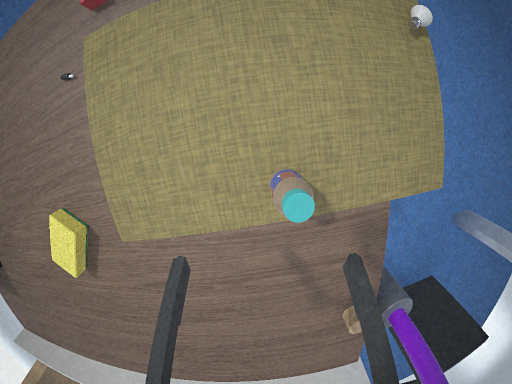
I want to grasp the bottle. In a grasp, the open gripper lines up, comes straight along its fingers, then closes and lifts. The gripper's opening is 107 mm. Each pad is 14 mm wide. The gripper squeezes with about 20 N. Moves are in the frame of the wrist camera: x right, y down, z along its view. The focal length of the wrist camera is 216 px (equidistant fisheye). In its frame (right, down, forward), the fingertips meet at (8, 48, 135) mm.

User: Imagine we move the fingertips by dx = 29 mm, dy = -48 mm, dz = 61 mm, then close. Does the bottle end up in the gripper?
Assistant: Yes

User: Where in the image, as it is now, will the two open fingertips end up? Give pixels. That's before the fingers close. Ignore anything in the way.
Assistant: (238, 191) and (349, 191)

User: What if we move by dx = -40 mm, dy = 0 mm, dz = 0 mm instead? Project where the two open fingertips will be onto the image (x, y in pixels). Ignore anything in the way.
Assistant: (137, 258) and (289, 263)

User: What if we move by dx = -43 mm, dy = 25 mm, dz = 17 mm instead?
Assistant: (148, 280) and (280, 287)

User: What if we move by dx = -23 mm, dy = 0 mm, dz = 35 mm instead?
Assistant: (174, 248) and (303, 249)

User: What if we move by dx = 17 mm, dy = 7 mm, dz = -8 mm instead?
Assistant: (211, 278) and (370, 270)

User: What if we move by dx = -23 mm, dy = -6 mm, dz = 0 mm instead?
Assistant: (157, 253) and (315, 255)

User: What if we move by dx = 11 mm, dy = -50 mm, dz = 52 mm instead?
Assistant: (216, 189) and (335, 188)

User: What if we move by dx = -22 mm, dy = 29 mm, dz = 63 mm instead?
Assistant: (187, 269) and (296, 270)
